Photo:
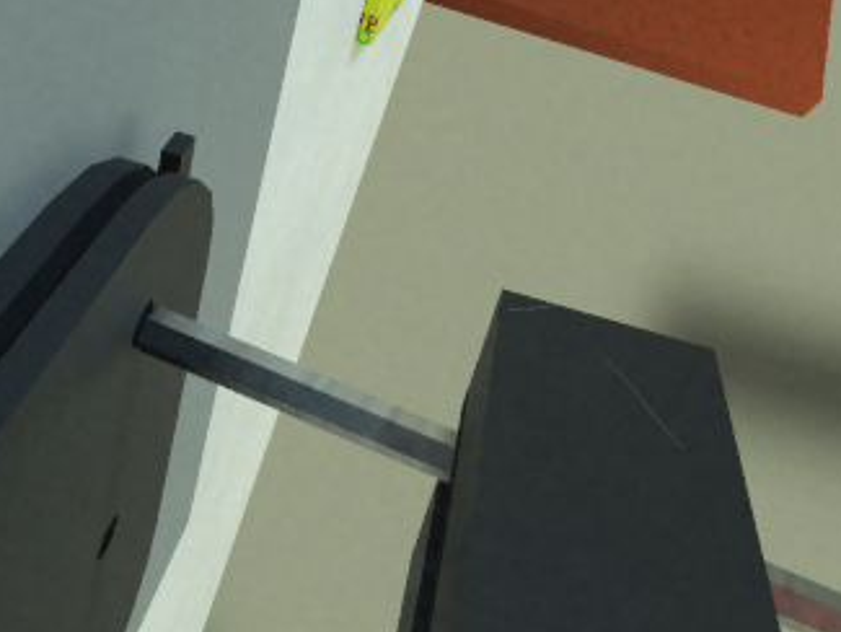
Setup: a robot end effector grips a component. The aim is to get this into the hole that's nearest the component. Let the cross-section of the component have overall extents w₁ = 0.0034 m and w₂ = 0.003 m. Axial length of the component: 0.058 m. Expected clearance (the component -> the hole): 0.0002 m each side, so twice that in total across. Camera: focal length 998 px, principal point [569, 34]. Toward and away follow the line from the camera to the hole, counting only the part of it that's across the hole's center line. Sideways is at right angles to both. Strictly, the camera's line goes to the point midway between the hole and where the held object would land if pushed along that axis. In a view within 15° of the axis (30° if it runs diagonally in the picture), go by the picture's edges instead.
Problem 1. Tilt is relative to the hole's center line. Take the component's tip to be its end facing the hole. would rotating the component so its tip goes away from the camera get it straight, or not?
no
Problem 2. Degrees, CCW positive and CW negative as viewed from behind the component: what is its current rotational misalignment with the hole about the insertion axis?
-10°
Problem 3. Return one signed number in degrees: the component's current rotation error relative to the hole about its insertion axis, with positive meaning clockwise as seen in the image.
10
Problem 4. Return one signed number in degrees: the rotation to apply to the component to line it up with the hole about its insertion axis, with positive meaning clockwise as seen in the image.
-10
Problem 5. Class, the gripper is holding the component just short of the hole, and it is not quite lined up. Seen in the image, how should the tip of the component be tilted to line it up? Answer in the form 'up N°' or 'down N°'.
down 7°
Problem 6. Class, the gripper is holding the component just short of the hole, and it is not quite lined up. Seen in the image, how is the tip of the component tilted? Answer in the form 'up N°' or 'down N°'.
up 7°
